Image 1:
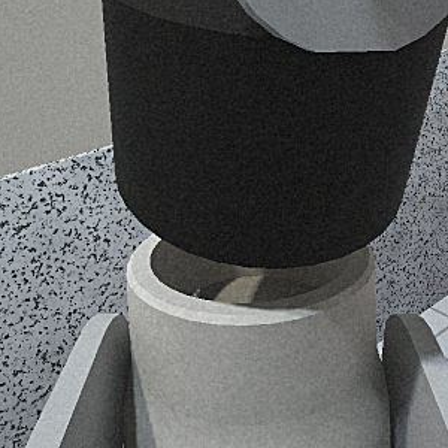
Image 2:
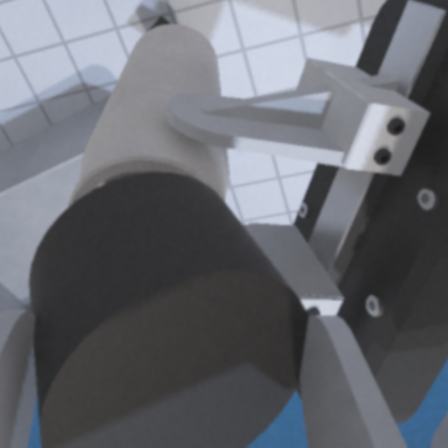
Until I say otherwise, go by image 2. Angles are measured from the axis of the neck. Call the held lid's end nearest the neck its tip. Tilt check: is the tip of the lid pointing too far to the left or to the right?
left
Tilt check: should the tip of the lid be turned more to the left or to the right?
right
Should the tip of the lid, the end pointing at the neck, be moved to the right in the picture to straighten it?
Yes
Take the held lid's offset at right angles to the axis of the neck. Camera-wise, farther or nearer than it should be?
Nearer
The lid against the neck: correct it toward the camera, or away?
away
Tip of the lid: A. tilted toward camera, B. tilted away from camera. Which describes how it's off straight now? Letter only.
B
